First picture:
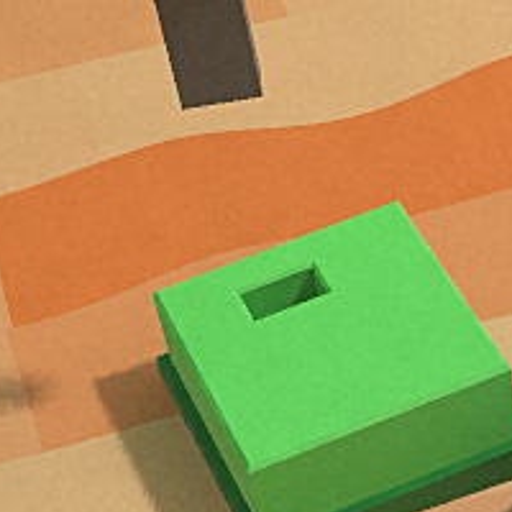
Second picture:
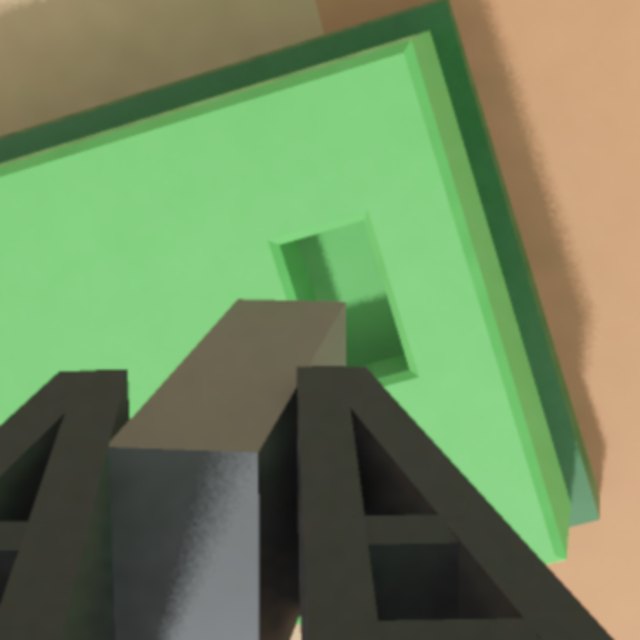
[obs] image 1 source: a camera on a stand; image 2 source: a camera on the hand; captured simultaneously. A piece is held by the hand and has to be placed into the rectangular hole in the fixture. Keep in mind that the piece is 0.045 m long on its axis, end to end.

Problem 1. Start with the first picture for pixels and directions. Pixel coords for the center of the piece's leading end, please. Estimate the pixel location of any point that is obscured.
(221, 90)
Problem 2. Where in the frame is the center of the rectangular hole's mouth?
(282, 291)
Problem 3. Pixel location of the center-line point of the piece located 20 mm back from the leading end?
(201, 6)
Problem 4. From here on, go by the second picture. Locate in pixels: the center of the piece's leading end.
(291, 398)
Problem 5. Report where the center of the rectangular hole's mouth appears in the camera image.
(343, 308)
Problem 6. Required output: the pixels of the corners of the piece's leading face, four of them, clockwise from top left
(237, 298), (346, 301), (344, 497), (238, 493)
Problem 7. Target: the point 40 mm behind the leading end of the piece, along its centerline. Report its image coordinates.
(200, 556)
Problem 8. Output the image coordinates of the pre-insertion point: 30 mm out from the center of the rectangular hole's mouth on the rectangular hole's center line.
(299, 370)
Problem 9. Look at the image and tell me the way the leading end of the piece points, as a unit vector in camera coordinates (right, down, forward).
[0.14, -0.20, 0.97]
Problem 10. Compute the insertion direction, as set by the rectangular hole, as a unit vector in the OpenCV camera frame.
[0.16, -0.20, 0.97]
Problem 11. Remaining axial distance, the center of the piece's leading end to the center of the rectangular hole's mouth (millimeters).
53 mm
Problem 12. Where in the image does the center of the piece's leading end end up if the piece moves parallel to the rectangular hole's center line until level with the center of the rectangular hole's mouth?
(372, 281)
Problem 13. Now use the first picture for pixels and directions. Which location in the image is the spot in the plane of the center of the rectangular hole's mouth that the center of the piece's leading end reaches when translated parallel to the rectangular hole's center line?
(267, 283)
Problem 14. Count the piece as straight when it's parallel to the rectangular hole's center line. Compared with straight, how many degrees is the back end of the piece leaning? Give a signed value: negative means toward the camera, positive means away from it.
+2°
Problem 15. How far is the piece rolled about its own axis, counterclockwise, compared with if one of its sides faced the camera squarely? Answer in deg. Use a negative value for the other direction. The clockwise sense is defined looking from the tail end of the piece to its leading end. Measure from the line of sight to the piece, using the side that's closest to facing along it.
-6
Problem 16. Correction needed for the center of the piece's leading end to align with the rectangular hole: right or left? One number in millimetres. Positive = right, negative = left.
3
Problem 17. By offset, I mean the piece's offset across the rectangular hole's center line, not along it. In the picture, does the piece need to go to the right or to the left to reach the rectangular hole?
It needs to go to the right.
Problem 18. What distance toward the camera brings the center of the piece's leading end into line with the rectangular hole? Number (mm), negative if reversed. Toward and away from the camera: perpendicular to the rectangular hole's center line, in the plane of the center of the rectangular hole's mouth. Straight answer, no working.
3
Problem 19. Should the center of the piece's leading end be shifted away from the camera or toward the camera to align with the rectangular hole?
Toward
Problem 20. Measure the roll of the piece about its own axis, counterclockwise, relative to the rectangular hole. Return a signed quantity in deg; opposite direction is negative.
-18
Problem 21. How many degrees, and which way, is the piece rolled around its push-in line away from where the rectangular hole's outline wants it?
18° clockwise.
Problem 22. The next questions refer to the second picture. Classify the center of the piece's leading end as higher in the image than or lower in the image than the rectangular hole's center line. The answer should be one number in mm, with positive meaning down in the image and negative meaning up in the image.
-3
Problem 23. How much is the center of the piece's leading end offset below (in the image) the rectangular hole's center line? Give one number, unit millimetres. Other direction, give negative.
-3
